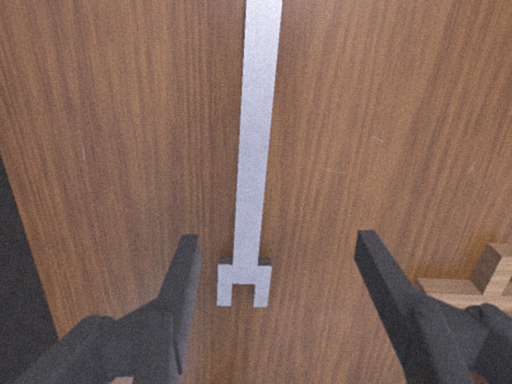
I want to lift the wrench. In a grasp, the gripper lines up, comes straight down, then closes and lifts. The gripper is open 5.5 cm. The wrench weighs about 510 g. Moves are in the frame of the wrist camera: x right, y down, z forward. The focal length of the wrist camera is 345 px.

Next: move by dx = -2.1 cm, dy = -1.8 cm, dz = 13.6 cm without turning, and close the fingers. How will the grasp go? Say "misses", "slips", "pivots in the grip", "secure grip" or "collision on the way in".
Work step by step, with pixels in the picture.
Open fingertips: [202, 195] and [275, 193]
Their height above the table: 0.7 cm
Way in: clear.
The fingers overlap it by 0.5 cm from their tips.
Width at the pads: 2.0 cm
Once gripped, the pads press on it head-on.
Weight: about 510 g
Center of mass: [249, 194], 0.1 cm horizontally from the middle of where it's gripped
The pads can hold that.
Answer: secure grip

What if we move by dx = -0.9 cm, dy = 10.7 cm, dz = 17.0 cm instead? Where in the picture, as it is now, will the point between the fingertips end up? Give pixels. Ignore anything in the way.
[255, 341]

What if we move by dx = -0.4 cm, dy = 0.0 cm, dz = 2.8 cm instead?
[264, 236]
